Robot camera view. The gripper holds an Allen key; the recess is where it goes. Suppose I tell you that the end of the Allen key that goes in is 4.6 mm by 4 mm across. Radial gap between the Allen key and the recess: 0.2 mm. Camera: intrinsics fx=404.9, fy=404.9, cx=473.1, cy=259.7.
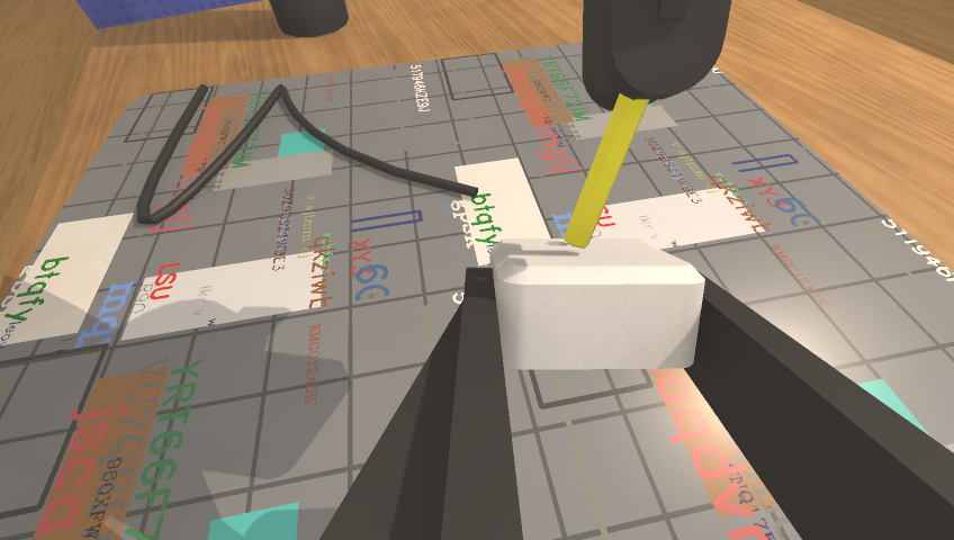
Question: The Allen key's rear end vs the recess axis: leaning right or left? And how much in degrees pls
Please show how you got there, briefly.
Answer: Tip at (575, 242)
20 mm back along its center line: (623, 124)
If it were straight, that would be at (583, 119)
The difference has a component of 38.8 px right
At about 6.78 px/mm, that's 38.8 / 6.78 = 5.7 mm
Its rear end leans asin(5.7 / 20) = 17° that way, so its tip points left
Answer: right, 17 degrees

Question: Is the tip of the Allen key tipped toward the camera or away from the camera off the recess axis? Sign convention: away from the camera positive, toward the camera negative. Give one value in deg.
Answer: 11

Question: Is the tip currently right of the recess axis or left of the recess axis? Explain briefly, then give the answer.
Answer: Tip at (575, 242), recess at (557, 243)
Gap along the axis ≈ 1.9 mm
Pushed straight in, it lands at (574, 253)
Its miss has a component of 18.2 px right
Scale that way ≈ 5.61 px/mm
Offset = 18.2 / 5.61 = 3.2 mm
Answer: right

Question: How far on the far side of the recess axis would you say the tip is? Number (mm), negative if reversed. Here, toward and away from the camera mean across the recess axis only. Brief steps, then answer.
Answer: Tip at (575, 242), recess at (557, 243)
Gap along the axis ≈ 1.9 mm
Pushed straight in, it lands at (574, 253)
Its miss has a component of 9.1 px toward the camera
Scale that way ≈ 1.1 px/mm
Offset = 9.1 / 1.1 = 8.3 mm
Answer: -8.3

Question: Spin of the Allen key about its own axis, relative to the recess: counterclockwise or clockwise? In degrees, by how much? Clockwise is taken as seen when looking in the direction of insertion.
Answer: counterclockwise, 3 degrees
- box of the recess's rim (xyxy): [544, 241, 569, 245]
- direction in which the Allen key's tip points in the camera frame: [-0.24, 0.86, 0.46]
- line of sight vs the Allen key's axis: 70 degrees
